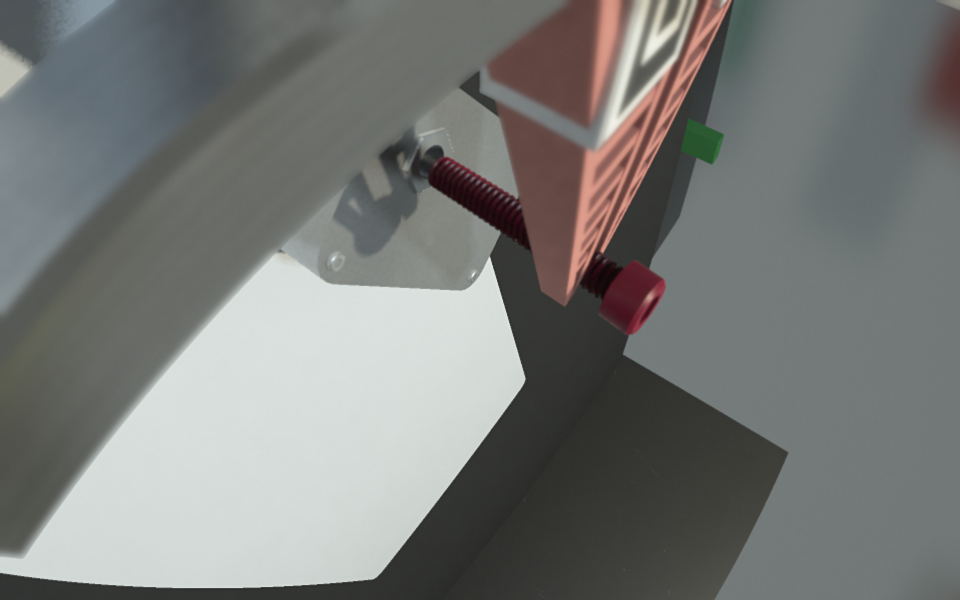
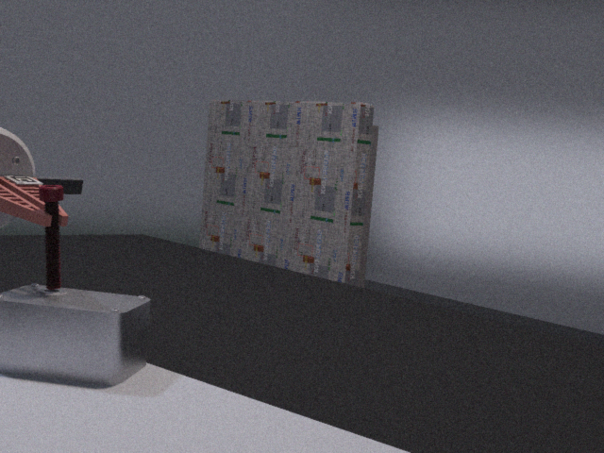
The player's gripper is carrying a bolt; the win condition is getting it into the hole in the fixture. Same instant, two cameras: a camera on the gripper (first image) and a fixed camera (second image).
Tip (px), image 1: (439, 171)
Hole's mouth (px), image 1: (431, 162)
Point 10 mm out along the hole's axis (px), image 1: (466, 178)
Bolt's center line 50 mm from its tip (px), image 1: (627, 294)
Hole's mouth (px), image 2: (51, 290)
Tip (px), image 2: (53, 287)
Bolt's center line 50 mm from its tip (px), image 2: (51, 195)
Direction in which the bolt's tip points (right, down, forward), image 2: [-0.03, 0.98, 0.18]
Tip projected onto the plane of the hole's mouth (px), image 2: (53, 291)
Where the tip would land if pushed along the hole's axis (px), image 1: (433, 168)
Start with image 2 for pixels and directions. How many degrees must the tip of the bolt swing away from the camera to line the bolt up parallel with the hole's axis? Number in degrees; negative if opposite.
-4
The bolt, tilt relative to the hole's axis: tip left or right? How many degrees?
Right, 4 degrees
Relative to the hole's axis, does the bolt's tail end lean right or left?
Left
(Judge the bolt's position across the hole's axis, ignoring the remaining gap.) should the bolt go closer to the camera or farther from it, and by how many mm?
farther from the camera, 1.8 mm
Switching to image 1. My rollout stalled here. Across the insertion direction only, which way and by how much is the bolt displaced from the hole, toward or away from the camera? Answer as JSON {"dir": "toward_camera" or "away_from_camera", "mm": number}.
{"dir": "away_from_camera", "mm": 1.6}
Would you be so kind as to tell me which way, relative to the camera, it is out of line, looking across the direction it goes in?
Away from the camera
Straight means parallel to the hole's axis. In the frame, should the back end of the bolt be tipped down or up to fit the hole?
up
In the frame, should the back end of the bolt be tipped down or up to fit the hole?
up
